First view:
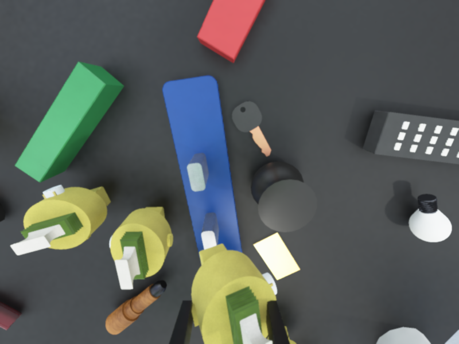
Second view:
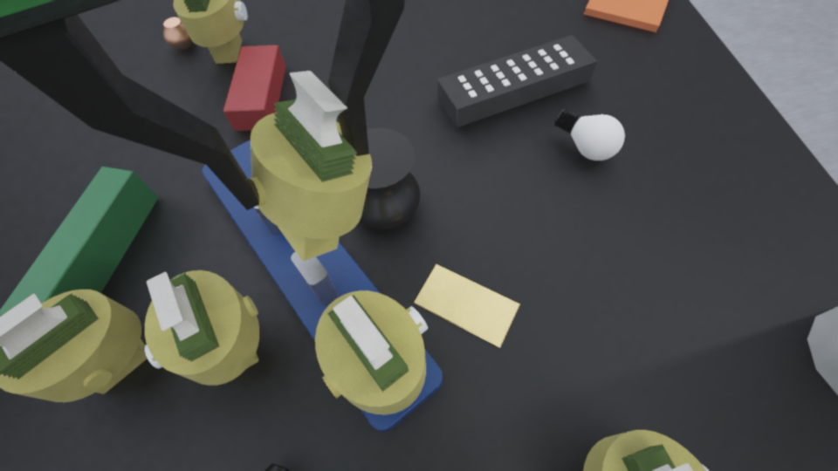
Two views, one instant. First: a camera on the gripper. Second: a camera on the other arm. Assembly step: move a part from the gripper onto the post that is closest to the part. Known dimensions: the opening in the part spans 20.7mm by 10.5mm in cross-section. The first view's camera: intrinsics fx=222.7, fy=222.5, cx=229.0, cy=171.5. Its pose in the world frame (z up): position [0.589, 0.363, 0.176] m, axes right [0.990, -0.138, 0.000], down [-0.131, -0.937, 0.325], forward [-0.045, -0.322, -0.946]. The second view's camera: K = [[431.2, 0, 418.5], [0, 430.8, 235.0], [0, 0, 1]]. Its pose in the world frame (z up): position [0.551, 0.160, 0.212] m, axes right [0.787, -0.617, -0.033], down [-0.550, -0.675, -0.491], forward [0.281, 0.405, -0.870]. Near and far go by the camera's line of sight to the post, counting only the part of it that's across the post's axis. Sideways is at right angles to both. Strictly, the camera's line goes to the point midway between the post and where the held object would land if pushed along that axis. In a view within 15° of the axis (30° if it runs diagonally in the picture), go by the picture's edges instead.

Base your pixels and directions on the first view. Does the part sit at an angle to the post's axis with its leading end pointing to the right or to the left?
Left

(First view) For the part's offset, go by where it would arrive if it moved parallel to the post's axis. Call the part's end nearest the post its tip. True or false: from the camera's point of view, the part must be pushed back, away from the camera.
True

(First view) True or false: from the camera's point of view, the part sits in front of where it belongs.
True

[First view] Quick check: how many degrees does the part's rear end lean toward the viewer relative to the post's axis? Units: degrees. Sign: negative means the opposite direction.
7

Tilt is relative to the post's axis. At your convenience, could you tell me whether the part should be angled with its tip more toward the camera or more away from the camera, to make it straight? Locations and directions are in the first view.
Toward

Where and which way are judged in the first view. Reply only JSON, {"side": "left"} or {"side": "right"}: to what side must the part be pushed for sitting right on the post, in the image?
{"side": "left"}

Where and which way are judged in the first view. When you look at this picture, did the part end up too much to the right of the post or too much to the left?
right

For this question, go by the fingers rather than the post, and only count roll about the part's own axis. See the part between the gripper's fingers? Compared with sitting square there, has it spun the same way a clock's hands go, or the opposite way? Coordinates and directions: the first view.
It has spun the opposite way to a clock's hands, by 8°.

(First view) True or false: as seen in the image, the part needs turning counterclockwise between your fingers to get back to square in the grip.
False
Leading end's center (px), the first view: (214, 264)
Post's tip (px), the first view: (209, 242)
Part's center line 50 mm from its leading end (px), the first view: (248, 332)
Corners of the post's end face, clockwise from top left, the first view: (200, 232), (213, 230), (217, 252), (205, 254)
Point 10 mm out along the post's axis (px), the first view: (208, 251)
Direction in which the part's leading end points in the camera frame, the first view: [-0.36, -0.23, 0.90]
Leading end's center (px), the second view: (304, 233)
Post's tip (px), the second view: (308, 265)
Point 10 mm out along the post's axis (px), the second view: (302, 255)
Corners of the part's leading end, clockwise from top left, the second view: (271, 218), (306, 207), (338, 248), (302, 262)
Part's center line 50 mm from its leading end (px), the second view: (314, 131)
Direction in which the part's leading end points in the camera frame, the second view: [-0.24, 0.68, 0.69]
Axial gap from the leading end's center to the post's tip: 23.5 mm
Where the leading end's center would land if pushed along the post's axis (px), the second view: (318, 258)
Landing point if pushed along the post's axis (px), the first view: (216, 241)
